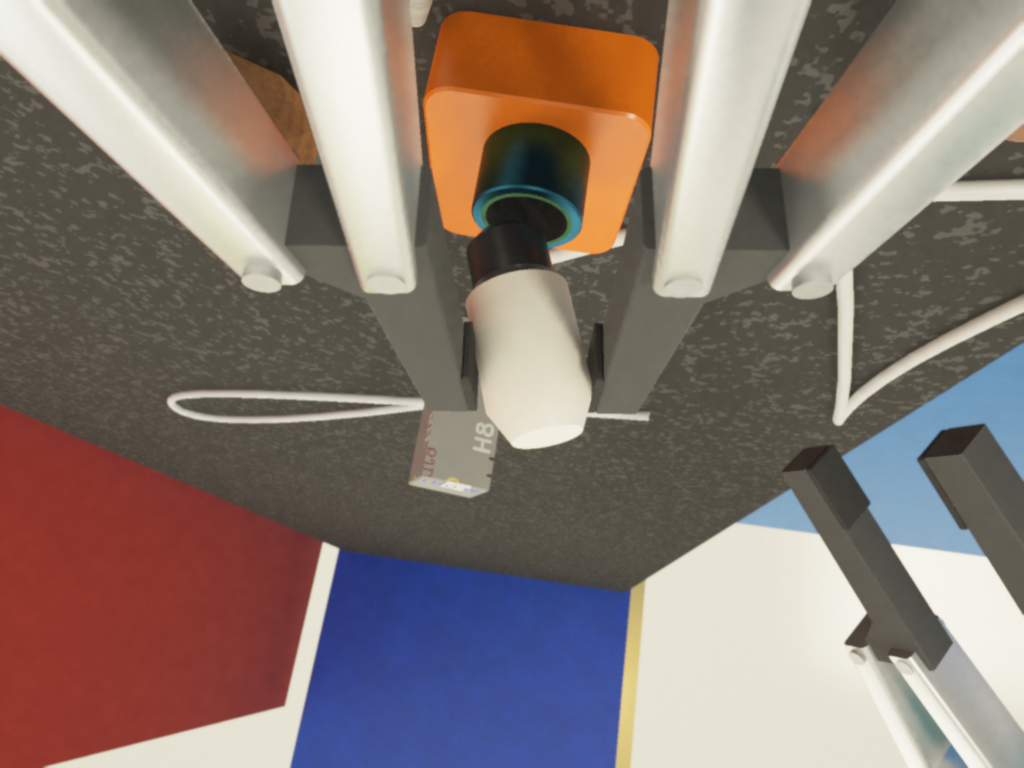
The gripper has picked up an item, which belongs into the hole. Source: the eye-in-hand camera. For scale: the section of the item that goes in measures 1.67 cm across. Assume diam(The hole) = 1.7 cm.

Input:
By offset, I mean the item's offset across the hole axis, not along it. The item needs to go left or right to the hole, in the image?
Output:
Right

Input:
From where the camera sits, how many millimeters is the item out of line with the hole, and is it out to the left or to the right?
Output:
4.0 mm, to the left

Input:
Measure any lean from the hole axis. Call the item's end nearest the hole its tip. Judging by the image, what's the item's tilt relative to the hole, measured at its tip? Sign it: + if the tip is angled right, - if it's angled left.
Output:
-19°

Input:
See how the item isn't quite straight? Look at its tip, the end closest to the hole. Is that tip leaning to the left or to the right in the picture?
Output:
Left

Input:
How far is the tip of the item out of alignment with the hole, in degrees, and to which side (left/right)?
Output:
19 degrees, left

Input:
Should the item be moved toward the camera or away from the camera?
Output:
toward the camera

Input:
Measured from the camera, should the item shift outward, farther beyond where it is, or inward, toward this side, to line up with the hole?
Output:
Inward

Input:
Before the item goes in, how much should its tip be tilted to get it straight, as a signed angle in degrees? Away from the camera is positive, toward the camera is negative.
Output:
-2°

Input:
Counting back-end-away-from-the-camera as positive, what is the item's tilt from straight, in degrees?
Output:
-2 degrees

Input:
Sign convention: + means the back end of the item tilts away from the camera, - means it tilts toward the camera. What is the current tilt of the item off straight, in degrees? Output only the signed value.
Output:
-2
